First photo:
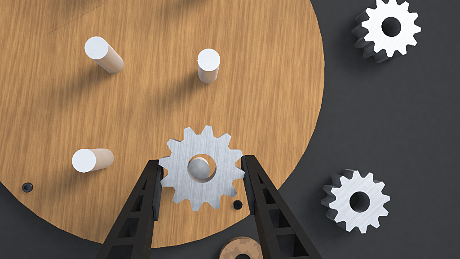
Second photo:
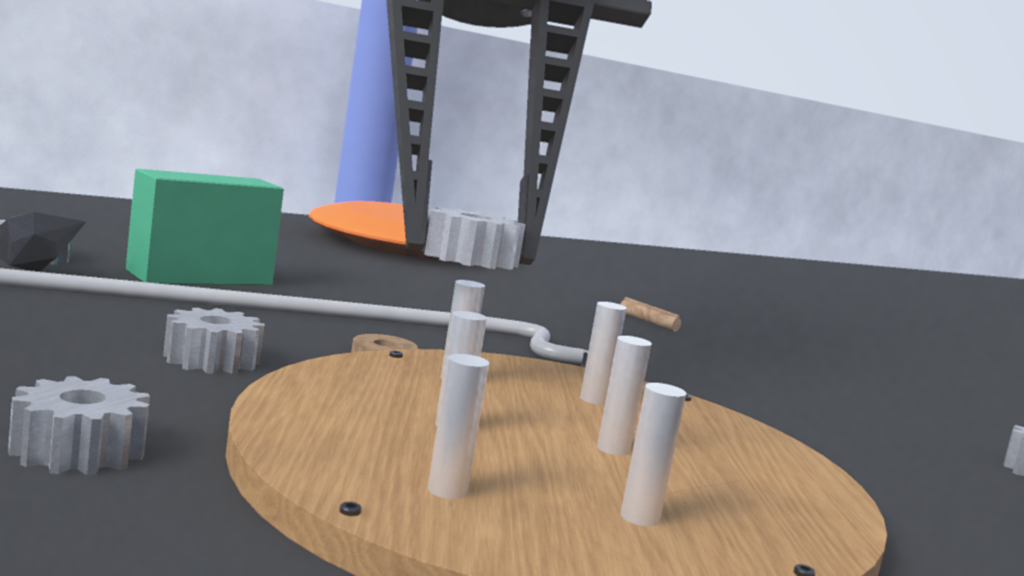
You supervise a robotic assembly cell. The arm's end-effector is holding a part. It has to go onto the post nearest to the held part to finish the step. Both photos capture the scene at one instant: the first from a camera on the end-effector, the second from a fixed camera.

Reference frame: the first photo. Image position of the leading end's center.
(202, 165)
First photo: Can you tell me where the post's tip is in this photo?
(198, 170)
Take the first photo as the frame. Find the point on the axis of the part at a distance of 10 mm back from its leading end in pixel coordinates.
(202, 167)
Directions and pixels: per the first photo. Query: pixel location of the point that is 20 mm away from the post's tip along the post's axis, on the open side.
(197, 173)
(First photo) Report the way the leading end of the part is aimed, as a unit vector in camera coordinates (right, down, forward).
[-0.06, 0.02, 1.00]
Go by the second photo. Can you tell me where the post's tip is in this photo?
(470, 283)
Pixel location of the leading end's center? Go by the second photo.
(470, 258)
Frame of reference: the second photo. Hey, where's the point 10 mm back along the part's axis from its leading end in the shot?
(475, 228)
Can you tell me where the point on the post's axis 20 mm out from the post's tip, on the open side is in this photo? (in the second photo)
(479, 224)
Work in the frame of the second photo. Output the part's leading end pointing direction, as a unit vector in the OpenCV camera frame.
[-0.17, 0.97, 0.16]
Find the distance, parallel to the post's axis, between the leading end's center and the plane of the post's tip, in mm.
8.6 mm
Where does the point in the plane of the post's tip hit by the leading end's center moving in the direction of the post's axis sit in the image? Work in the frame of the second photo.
(465, 284)
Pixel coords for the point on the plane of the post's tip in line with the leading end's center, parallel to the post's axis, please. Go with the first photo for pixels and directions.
(202, 164)
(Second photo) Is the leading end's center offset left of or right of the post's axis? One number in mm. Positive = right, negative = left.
-1.4
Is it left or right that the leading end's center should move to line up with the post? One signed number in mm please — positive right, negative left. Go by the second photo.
1.4
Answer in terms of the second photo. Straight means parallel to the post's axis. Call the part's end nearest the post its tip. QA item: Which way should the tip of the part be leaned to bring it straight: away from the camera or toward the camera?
The tip should be leaned 2° away from the camera.
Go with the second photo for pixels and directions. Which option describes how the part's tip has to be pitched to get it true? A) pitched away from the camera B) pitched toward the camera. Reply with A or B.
A
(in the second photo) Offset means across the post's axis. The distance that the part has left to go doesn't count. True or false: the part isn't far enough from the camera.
True
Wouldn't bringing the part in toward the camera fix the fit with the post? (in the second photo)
No
